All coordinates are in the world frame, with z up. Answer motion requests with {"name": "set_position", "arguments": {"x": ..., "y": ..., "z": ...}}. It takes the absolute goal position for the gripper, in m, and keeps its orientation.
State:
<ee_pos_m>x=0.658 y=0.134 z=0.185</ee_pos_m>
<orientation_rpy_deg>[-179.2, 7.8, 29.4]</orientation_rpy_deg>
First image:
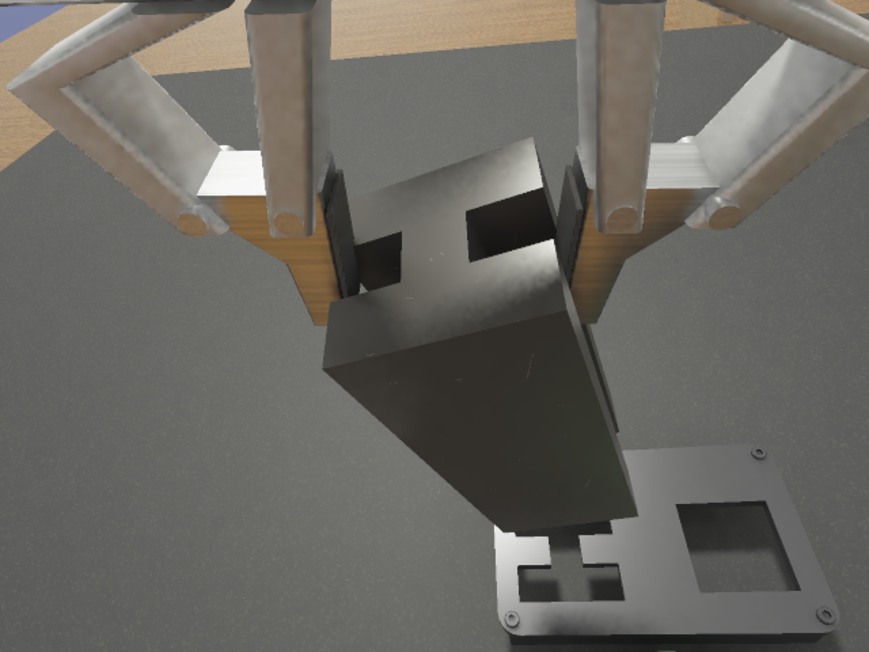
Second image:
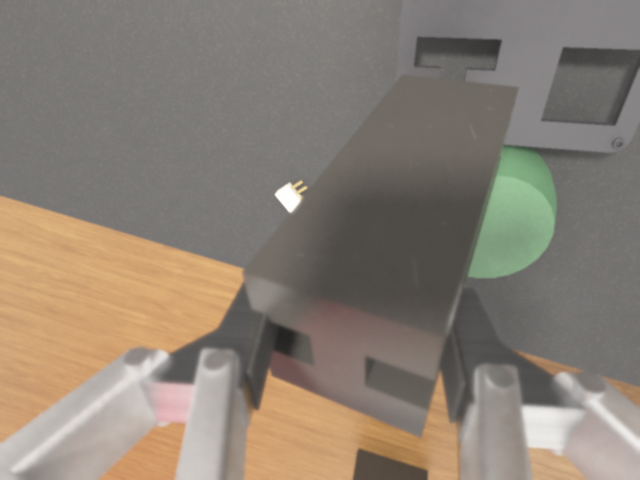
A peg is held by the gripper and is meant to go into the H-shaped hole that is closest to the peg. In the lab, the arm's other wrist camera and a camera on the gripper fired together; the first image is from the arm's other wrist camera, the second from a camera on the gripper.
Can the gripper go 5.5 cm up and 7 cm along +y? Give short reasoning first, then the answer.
Now at x=0.658 y=0.134 z=0.185
Move by x=0.000 y=0.070 z=0.055
x: 0.658 + 0.000 = 0.658
y: 0.134 + 0.070 = 0.204
z: 0.185 + 0.055 = 0.240
Answer: {"name": "set_position", "arguments": {"x": 0.658, "y": 0.204, "z": 0.240}}
